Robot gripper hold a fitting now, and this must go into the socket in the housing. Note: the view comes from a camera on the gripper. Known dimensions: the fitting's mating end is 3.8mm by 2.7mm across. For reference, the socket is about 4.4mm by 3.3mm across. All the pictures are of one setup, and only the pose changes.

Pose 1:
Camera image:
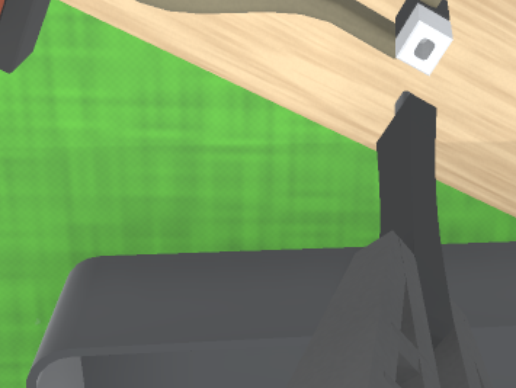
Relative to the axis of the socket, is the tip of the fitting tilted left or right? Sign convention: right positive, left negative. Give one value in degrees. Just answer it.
0
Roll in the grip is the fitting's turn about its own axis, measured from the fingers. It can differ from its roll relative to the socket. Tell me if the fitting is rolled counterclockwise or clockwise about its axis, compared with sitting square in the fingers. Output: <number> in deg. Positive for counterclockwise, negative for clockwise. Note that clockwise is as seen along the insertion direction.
23
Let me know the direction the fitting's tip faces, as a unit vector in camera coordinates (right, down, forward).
[0.01, -0.62, 0.78]

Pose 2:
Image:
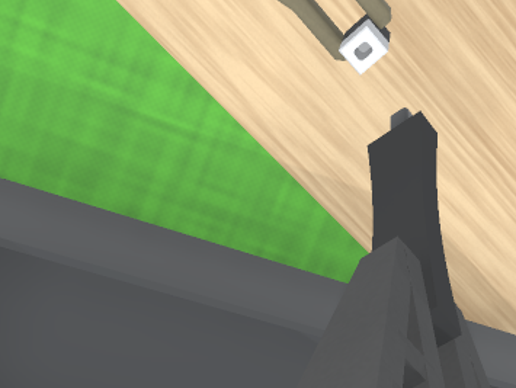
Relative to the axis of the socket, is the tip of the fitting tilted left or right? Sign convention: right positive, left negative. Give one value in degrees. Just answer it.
-2
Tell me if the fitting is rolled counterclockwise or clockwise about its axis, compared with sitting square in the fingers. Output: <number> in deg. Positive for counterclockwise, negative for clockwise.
0
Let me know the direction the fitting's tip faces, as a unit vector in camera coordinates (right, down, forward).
[0.00, -0.57, 0.82]

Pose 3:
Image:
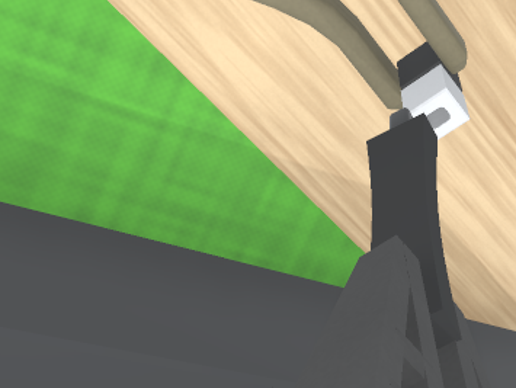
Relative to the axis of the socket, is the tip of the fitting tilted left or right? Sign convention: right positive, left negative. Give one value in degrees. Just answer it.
2
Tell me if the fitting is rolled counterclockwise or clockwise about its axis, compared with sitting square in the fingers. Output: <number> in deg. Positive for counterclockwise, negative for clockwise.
-8
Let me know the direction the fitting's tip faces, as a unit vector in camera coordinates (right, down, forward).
[0.00, -0.57, 0.82]

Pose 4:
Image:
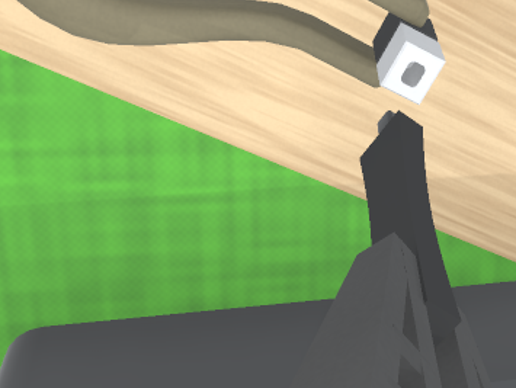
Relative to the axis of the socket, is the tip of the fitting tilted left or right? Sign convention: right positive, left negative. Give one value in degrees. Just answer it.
1
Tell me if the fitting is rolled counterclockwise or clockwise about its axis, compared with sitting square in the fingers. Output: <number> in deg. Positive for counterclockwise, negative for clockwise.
17
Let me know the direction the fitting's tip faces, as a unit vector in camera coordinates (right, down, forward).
[-0.05, -0.56, 0.83]

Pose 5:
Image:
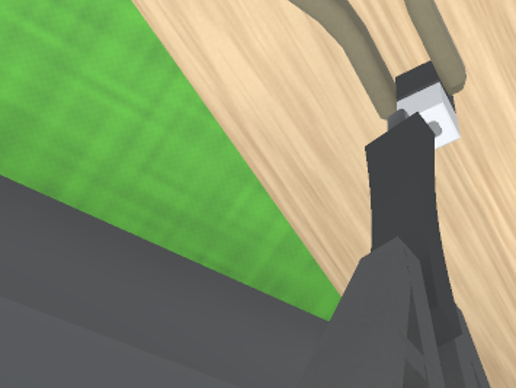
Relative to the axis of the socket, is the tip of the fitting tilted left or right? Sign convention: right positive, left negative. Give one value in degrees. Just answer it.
0
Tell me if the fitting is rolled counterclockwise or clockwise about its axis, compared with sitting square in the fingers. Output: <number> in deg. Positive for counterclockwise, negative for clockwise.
0
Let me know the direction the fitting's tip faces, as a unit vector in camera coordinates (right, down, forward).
[-0.01, -0.57, 0.82]

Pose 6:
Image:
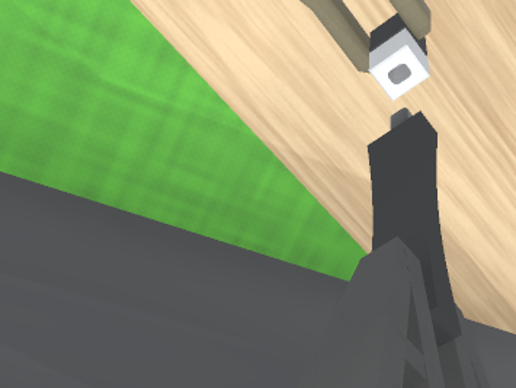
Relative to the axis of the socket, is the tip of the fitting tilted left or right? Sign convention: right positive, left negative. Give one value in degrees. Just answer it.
0
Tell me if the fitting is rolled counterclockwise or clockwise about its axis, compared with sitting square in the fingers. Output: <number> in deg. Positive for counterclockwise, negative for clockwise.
0
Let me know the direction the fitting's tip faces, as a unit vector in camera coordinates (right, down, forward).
[0.00, -0.57, 0.82]
